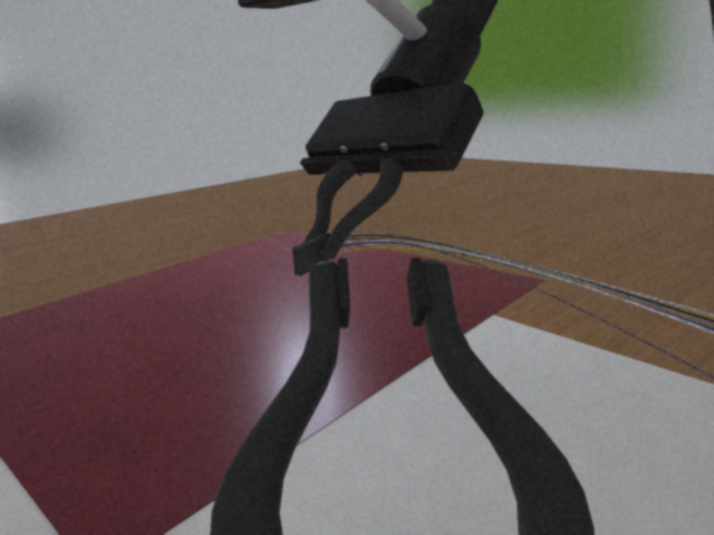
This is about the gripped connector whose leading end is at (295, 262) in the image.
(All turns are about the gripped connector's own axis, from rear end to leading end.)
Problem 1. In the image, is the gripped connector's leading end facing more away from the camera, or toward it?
toward
